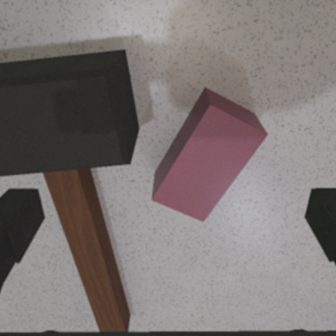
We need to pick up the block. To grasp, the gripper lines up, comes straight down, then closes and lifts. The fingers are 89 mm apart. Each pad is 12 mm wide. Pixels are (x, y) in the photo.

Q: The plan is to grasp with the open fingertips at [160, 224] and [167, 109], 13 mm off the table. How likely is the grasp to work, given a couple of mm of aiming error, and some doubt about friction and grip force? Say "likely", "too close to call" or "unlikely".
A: unlikely
